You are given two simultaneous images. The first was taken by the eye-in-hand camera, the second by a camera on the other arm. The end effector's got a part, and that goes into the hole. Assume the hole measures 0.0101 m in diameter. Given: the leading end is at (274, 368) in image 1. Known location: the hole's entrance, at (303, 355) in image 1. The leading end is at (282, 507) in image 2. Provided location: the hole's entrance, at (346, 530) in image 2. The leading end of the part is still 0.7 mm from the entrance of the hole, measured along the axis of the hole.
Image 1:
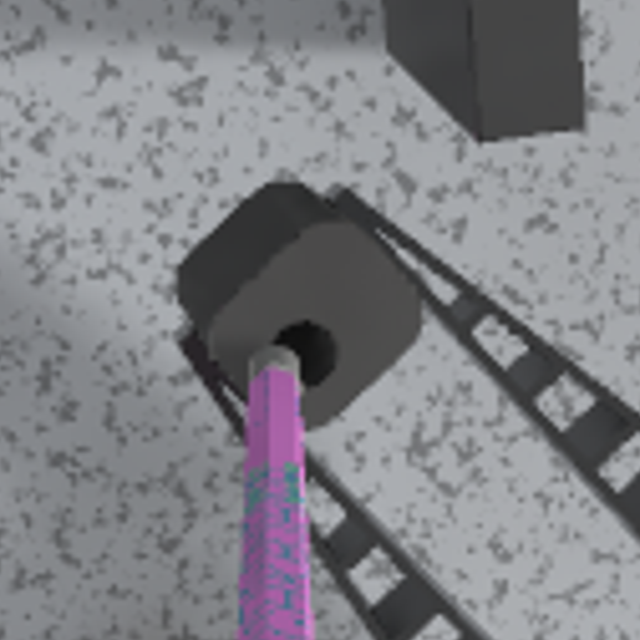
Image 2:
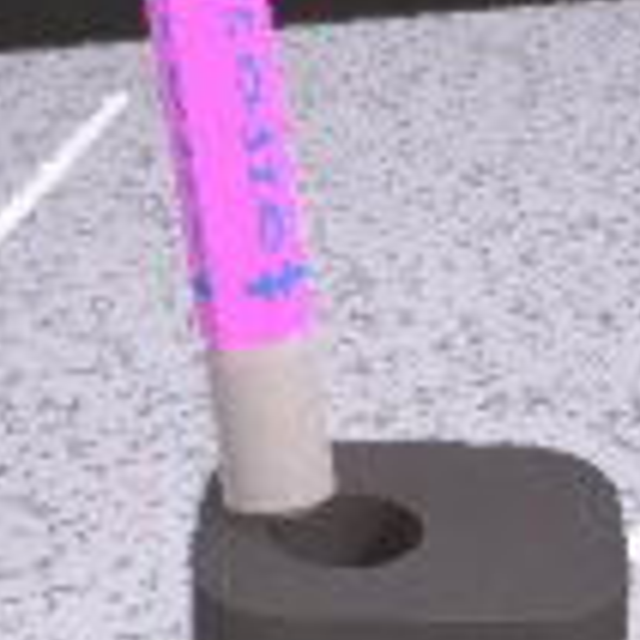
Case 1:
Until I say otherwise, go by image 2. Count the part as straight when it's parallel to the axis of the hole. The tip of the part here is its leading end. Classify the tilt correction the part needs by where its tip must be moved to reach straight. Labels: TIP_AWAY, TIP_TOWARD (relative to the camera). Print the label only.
TIP_AWAY

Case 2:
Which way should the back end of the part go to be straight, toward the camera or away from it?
Toward the camera, by 8°.

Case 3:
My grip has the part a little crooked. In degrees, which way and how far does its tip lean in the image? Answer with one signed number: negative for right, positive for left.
-8°

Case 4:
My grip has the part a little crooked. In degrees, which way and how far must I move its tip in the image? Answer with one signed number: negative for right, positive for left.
8°

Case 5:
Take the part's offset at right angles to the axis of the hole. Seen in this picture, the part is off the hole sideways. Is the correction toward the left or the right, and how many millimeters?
Toward the right, 4.2 mm

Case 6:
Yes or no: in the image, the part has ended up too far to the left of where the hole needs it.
Yes

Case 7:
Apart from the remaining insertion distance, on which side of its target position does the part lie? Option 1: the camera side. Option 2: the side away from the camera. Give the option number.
2

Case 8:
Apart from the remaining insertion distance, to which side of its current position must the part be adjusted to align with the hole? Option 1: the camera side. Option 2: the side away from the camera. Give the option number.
1
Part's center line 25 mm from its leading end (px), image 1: (274, 419)
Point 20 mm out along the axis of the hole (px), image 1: (335, 394)
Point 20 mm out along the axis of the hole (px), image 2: (347, 243)
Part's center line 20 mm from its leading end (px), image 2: (238, 212)
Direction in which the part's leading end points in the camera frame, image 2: [0.12, 0.95, 0.28]
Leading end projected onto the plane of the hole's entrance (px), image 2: (282, 516)
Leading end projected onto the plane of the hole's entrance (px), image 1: (273, 367)

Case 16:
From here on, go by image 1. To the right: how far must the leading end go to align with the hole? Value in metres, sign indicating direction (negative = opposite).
0.0044
